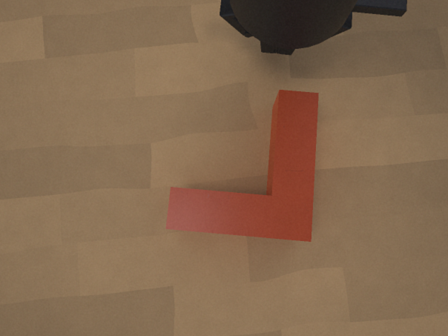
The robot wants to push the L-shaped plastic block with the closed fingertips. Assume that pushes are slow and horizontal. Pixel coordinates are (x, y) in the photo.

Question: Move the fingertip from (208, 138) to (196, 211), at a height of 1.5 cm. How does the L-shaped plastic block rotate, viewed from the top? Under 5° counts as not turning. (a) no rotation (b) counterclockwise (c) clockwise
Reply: b
